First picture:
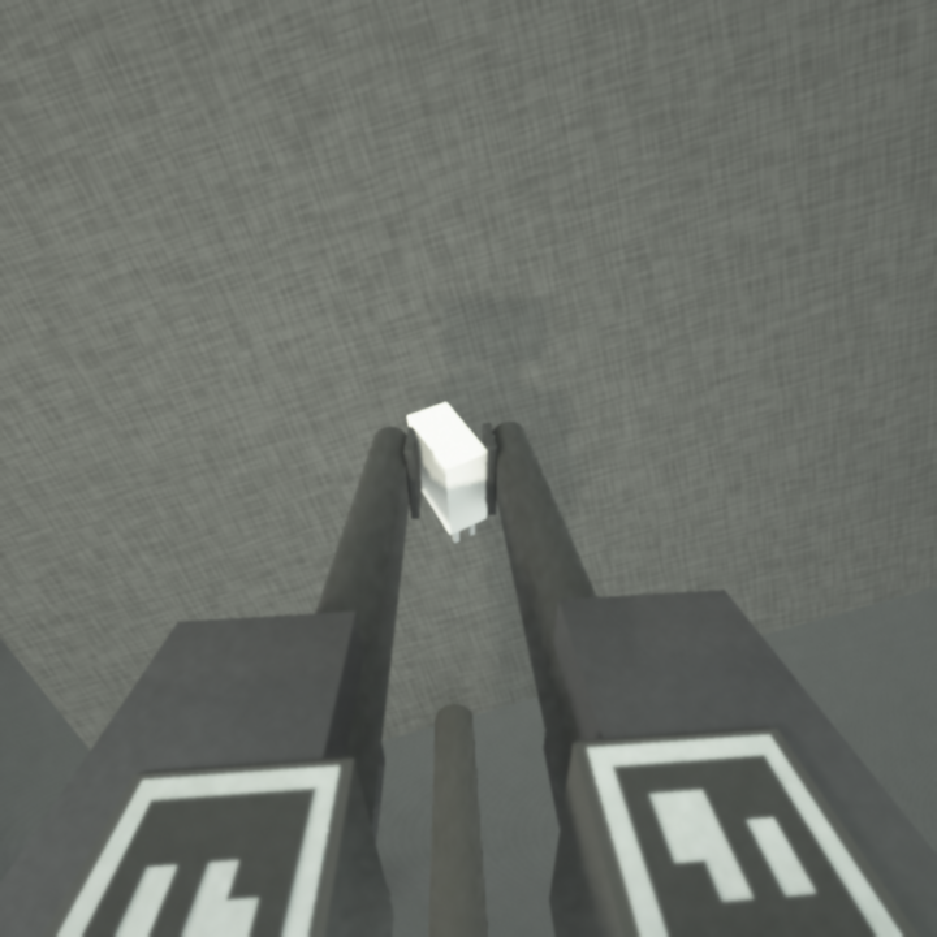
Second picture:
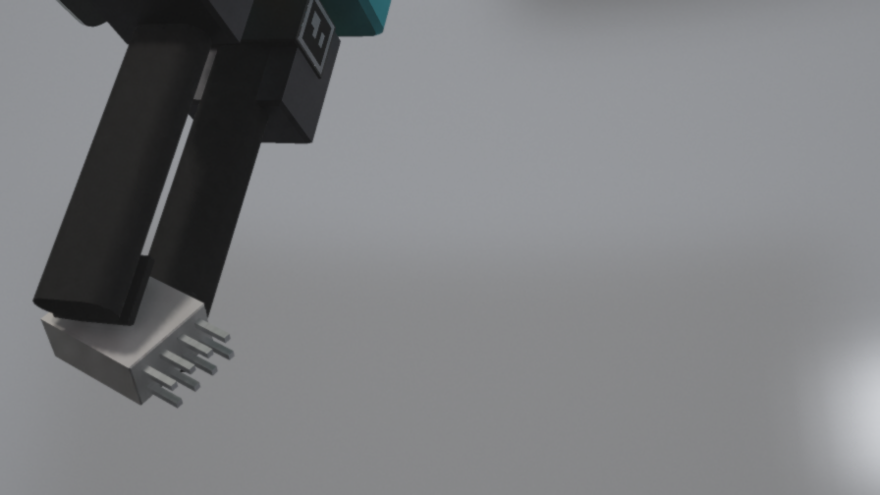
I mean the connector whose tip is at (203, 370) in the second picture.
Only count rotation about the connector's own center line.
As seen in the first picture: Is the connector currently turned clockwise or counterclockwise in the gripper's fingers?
Counterclockwise
